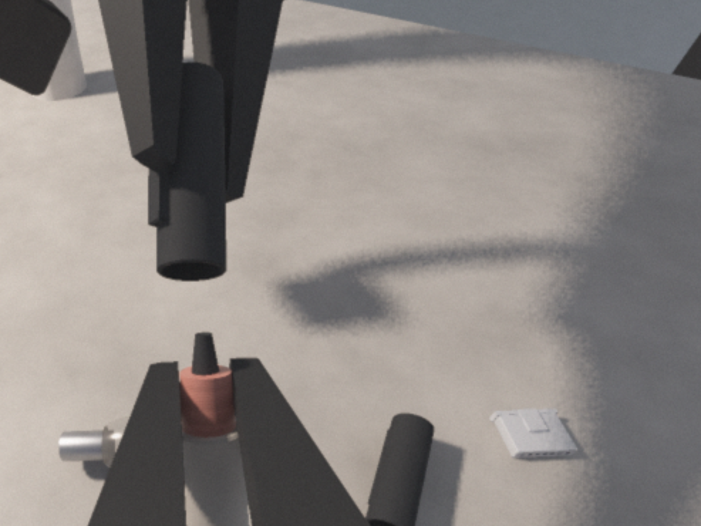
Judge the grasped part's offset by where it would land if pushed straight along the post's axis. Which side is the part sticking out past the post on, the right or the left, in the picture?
left

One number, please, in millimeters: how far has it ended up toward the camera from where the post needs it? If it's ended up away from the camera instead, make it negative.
-3.8 mm

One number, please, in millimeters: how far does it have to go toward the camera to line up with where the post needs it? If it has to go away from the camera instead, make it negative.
+3.8 mm

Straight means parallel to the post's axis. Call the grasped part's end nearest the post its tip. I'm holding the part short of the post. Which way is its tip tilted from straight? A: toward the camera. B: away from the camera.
A

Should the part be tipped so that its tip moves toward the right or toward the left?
Its tip should move toward the right.
